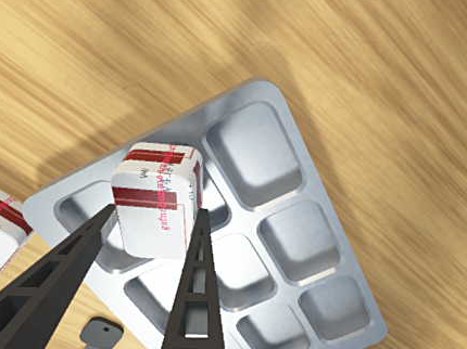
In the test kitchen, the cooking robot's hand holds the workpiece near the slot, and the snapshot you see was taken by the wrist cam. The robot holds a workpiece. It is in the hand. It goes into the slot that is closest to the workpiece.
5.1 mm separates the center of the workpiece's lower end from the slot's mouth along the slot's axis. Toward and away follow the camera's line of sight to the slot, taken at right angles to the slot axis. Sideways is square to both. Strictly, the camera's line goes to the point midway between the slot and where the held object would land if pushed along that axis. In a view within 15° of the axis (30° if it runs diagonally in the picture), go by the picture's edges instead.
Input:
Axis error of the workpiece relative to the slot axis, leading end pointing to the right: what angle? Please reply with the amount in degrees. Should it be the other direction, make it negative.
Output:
2
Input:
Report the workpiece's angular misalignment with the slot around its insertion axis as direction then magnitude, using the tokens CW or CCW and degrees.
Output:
CW 31
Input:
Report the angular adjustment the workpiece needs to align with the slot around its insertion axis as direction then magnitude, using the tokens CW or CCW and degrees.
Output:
CCW 31
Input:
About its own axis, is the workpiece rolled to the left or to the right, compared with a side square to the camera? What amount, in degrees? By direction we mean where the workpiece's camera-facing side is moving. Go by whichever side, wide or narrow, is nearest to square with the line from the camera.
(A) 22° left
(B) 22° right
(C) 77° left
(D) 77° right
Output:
A
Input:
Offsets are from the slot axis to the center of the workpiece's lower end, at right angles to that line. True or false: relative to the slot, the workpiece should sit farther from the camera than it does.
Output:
True
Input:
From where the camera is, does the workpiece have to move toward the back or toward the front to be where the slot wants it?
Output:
back
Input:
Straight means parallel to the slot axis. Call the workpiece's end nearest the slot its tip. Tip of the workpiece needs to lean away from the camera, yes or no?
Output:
Yes
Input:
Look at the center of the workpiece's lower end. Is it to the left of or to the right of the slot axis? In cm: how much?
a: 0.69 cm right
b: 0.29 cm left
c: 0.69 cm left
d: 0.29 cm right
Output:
c
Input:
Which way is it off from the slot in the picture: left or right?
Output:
Left
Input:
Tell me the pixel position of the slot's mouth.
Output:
(181, 196)
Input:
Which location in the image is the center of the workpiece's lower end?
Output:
(169, 187)
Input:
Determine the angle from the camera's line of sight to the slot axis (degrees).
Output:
28°
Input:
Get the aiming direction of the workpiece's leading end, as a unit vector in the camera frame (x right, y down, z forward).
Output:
[0.03, -0.56, 0.83]
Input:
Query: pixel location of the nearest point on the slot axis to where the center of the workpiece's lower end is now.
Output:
(179, 201)
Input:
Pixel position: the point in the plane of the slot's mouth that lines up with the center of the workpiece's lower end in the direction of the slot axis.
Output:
(171, 183)
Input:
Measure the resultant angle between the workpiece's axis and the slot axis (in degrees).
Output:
11°
